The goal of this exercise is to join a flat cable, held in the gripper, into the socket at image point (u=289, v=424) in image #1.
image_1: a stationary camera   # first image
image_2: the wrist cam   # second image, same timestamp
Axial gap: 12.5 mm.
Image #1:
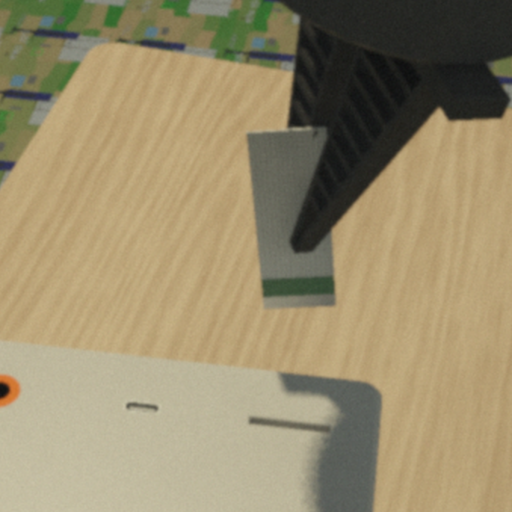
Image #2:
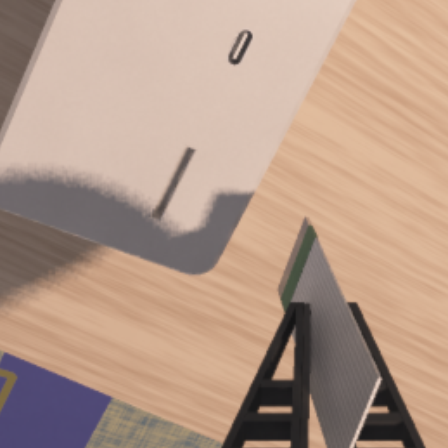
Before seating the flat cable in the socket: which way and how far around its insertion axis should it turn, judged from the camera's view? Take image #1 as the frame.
clockwise 6°
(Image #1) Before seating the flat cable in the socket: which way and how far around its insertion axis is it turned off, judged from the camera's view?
counterclockwise 6°
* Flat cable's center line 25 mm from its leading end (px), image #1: (293, 230)
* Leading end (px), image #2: (292, 253)
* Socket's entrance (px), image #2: (172, 184)
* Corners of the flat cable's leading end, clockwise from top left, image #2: (304, 216), (308, 217), (281, 290), (277, 289)
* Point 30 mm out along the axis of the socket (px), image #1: (294, 341)
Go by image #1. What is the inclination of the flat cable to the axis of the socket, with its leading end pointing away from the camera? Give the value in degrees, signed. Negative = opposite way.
-5
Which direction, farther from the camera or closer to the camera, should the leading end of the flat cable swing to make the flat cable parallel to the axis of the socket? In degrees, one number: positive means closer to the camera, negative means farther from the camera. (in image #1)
-5
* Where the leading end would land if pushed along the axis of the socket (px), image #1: (297, 339)
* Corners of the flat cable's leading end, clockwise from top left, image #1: (263, 307), (336, 303), (336, 306), (263, 309)
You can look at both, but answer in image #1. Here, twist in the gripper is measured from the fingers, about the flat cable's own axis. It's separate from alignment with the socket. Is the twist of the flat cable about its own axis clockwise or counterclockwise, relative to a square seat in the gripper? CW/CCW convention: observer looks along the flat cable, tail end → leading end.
Clockwise
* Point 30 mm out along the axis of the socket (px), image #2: (159, 258)
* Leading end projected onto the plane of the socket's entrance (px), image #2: (289, 224)
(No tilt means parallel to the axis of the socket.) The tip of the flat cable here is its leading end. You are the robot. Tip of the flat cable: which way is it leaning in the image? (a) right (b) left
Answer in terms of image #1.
a
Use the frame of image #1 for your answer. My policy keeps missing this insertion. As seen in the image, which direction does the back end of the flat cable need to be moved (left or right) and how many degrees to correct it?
Right, 7 degrees
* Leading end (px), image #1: (299, 306)
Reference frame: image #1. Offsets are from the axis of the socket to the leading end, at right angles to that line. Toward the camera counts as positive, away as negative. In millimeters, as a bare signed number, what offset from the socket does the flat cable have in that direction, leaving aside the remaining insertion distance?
-31.1
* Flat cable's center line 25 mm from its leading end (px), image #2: (317, 318)
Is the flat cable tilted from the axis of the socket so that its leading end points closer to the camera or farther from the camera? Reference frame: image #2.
Farther
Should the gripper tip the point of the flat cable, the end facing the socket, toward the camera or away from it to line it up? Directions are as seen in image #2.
Toward the camera
